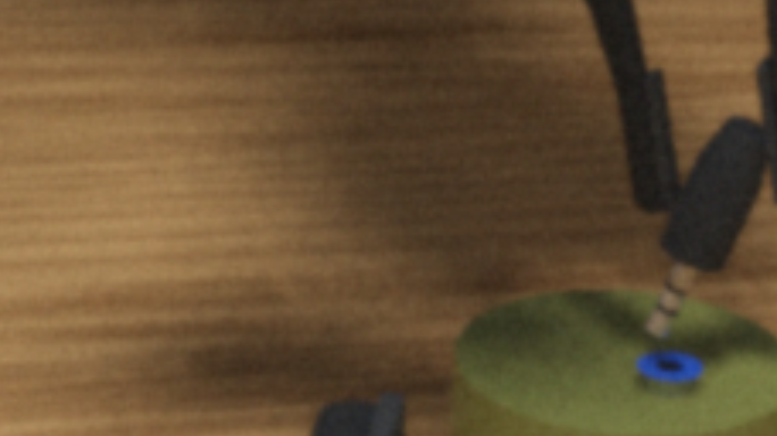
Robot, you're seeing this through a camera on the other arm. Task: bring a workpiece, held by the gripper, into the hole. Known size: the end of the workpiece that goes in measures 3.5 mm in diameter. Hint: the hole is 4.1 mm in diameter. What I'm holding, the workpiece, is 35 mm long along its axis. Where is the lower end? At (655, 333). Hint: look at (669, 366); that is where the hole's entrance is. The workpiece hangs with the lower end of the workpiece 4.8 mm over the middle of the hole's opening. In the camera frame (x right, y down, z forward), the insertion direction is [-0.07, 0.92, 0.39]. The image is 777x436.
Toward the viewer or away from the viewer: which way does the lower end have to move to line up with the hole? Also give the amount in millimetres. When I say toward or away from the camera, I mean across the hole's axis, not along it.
toward, 0.7 mm
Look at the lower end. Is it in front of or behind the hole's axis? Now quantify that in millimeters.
behind, 0.7 mm
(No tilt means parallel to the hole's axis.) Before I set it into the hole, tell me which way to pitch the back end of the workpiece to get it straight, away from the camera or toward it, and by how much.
Away from the camera by 3°
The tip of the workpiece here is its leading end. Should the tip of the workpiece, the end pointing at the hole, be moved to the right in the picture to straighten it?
Yes
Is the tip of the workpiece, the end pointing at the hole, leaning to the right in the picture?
No
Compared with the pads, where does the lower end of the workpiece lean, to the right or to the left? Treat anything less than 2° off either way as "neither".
left
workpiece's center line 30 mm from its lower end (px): (736, 157)
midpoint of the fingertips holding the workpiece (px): (728, 203)
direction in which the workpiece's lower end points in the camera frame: [-0.37, 0.83, 0.42]
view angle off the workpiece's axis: 64°
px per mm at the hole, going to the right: 6.8
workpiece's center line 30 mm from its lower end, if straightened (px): (672, 138)
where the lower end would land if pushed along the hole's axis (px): (653, 363)
